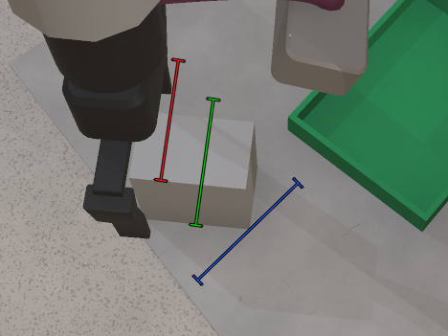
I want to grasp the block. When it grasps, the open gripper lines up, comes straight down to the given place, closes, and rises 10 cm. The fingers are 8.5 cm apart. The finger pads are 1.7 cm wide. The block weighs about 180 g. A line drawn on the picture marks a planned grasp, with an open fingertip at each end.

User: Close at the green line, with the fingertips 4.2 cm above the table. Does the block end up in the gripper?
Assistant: Yes
